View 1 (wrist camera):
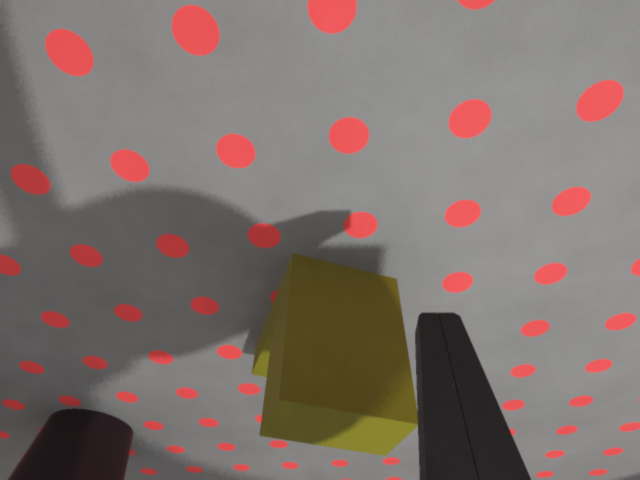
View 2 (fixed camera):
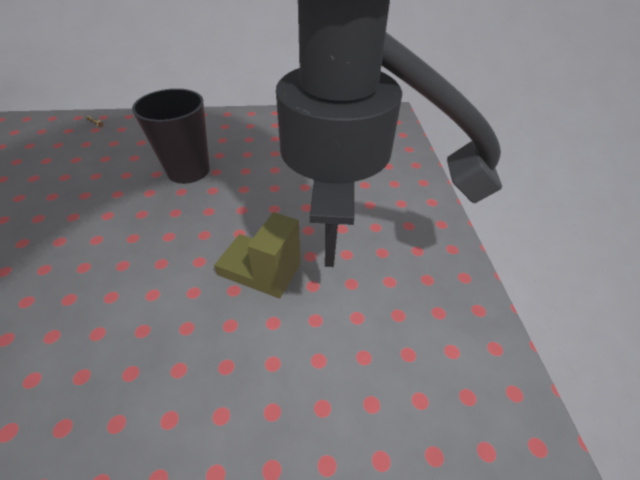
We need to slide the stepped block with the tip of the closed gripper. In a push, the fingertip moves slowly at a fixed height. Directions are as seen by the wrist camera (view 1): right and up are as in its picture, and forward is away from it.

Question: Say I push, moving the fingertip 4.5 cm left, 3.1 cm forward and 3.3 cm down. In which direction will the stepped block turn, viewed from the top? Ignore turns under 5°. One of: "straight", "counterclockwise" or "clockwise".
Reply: counterclockwise
